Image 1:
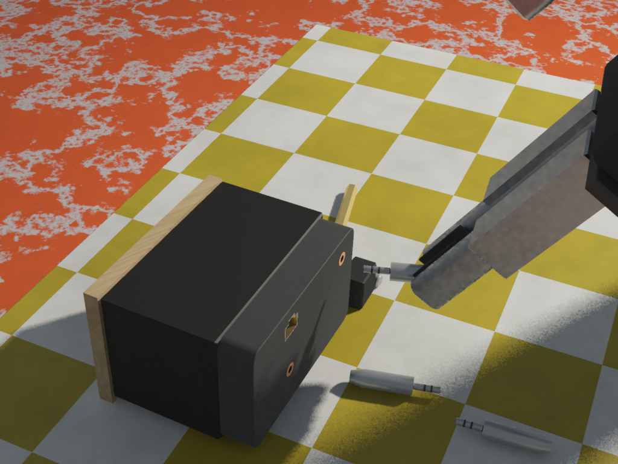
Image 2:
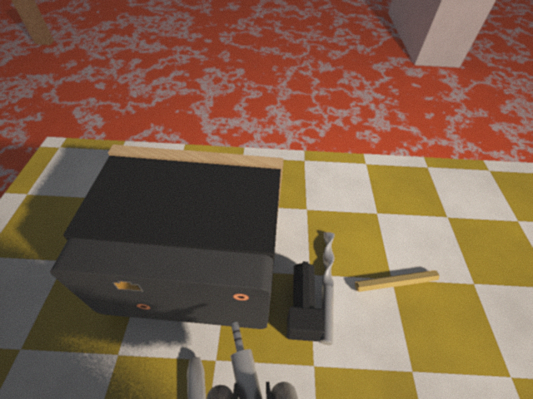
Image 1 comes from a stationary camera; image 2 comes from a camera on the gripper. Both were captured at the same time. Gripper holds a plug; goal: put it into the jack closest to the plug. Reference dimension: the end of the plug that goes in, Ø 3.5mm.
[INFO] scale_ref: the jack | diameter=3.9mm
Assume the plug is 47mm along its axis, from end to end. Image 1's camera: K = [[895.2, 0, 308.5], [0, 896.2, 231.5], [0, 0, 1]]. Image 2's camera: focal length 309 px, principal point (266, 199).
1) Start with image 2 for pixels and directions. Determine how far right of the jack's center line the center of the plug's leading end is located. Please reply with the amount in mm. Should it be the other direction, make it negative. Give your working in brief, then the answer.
Leading end at (234, 322), jack at (241, 297)
Gap along the axis ≈ 12.1 mm
Pushed straight in, it lands at (237, 297)
Its miss has a component of 3.1 px left
Scale that way ≈ 2.01 px/mm
Offset = 3.1 / 2.01 = 1.5 mm
Final answer: -1.5

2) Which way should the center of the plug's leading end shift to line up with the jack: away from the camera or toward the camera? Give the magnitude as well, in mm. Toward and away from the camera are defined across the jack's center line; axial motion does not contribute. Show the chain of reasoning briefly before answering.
Image 2: leading end at (234, 322), jack at (241, 297)
Image 1: leading end at (362, 268), jack at (341, 258)
Let g be the gap along the axis, d the offset away from image 2's camera, and s the offset to the right in image 2
s ≈ -1.6 mm
In image 2 it looks 11.6 mm out along the axis: 0.93 g + 0.36 d = 11.6
In image 1 it looks 1.5 mm across the axis (down is positive): 0.81 d - 0.58 s = 1.5
Solving: g = 12.2 mm, d = 0.7 mm
Final answer: 0.7 mm toward

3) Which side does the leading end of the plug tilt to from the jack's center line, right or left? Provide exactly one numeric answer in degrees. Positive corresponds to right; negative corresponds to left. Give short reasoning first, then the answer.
Leading end at (234, 322)
30 mm back along its center line: (249, 393)
If it were straight, that would be at (223, 396)
The difference has a component of 25.4 px right
At about 2.41 px/mm, that's 25.4 / 2.41 = 10.5 mm
Its back end leans asin(10.5 / 30) = 20° that way, so its leading end points left
Final answer: -20
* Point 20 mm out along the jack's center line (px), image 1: (378, 270)
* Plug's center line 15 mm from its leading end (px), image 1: (392, 271)
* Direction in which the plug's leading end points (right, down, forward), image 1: [-0.99, -0.09, 0.05]
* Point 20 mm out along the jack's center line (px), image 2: (235, 339)
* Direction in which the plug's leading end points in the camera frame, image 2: [-0.27, -0.76, 0.59]
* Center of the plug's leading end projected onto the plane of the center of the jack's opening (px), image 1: (340, 261)
